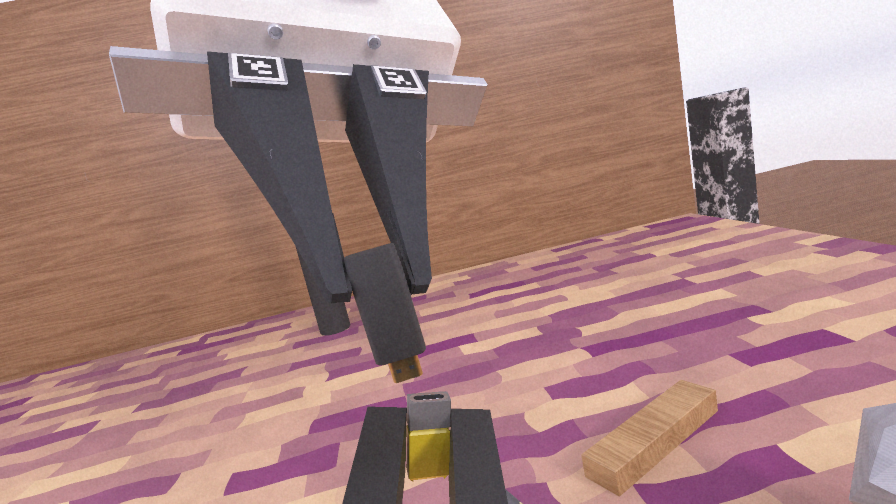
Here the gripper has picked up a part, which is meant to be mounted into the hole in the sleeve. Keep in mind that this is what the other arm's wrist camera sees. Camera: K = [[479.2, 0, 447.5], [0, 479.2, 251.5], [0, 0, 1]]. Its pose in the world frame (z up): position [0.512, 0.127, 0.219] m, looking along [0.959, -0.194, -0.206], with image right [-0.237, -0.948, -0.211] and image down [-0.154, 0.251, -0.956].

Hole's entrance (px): (428, 397)
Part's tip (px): (408, 378)
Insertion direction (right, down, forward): [-0.02, 0.99, 0.15]
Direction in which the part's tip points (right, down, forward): [0.26, 0.94, 0.21]
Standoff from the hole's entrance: 7 mm
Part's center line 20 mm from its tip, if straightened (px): (409, 307)
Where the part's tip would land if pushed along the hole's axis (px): (408, 400)
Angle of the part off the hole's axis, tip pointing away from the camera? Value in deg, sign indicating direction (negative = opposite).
3
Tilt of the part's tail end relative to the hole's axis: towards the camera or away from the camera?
Towards
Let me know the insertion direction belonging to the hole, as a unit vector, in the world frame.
[0.00, 0.24, -0.97]
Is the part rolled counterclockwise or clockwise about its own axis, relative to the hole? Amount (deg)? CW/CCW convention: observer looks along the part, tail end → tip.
5° clockwise
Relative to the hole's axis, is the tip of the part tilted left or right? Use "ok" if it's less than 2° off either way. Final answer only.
Right
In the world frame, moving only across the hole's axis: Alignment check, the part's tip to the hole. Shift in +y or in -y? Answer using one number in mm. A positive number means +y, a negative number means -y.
-6
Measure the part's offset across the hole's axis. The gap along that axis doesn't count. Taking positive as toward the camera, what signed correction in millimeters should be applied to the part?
-2 mm
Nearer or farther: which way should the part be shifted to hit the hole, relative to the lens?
Farther
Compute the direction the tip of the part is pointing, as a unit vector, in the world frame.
[-0.01, -0.05, -1.00]
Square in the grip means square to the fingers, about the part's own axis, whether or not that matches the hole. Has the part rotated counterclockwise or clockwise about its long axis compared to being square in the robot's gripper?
Clockwise
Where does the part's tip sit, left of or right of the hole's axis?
Left
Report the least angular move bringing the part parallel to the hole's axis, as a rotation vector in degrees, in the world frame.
[17, -1, 0]
